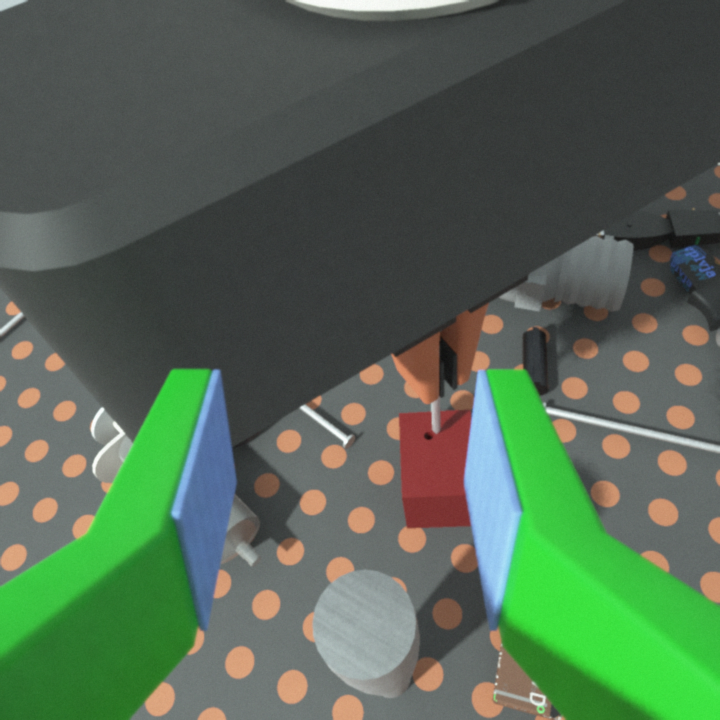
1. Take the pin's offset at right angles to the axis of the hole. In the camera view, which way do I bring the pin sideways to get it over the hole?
To the left
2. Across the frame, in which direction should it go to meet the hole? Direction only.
left
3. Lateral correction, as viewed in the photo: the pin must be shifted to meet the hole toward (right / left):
Left
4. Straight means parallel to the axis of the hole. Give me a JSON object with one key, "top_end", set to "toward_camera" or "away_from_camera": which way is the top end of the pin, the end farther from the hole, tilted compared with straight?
{"top_end": "toward_camera"}
